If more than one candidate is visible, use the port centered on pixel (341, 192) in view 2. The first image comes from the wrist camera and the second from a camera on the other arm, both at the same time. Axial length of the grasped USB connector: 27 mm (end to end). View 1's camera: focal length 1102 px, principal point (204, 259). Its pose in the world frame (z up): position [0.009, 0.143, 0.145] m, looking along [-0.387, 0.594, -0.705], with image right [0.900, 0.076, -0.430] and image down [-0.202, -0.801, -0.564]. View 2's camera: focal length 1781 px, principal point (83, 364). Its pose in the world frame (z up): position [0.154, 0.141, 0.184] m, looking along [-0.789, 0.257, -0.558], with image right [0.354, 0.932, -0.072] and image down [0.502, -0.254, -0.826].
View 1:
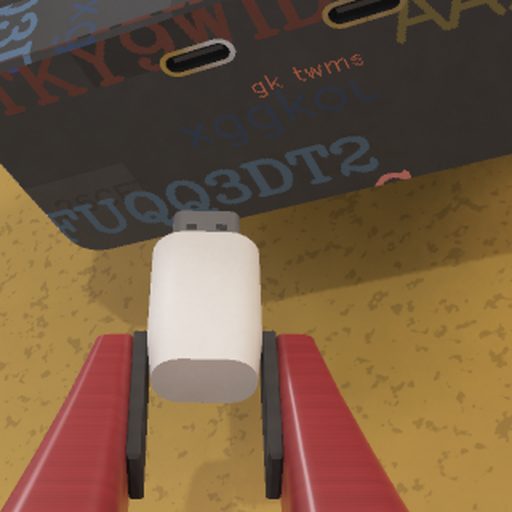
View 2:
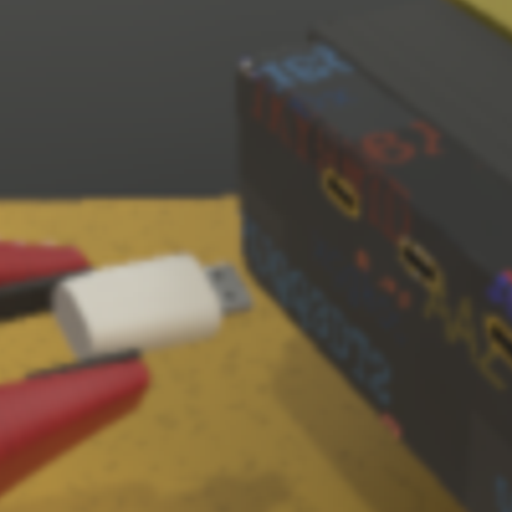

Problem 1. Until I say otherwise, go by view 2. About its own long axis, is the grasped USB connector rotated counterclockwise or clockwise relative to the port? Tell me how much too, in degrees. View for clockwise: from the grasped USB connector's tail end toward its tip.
clockwise, 26.0°
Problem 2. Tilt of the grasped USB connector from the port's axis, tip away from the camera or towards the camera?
away
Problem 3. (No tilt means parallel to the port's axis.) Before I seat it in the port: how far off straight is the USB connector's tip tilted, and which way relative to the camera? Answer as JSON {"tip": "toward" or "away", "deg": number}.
{"tip": "away", "deg": 11.9}
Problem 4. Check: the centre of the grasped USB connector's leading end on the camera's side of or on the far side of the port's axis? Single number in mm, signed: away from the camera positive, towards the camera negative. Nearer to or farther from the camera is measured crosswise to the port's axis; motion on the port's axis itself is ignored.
10.8
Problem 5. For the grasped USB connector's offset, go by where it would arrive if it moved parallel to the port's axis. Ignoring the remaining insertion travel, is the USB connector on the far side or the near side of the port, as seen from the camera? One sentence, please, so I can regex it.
It is on the far side.
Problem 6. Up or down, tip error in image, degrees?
Down 2.9°
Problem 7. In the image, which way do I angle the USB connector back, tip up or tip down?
Tip up
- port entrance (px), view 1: (197, 57)
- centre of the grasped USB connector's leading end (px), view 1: (206, 217)
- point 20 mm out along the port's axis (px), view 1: (183, 181)
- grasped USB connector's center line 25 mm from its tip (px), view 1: (204, 364)
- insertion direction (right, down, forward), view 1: [0.08, -0.80, 0.59]
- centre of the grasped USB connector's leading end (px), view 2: (240, 287)
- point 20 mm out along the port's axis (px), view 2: (209, 226)
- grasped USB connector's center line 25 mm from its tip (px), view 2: (87, 318)
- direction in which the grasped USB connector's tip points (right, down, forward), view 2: [0.87, -0.19, 0.45]
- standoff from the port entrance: 13.7 mm
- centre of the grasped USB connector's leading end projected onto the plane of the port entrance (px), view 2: (327, 263)
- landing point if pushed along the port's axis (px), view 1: (214, 137)
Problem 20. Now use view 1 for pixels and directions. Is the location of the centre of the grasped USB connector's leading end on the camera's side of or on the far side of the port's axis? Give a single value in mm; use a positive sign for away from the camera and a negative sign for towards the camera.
13.8
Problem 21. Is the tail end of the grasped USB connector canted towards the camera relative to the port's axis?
yes
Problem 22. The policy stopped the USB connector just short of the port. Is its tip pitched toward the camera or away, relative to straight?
Its tip is pitched away from the camera.
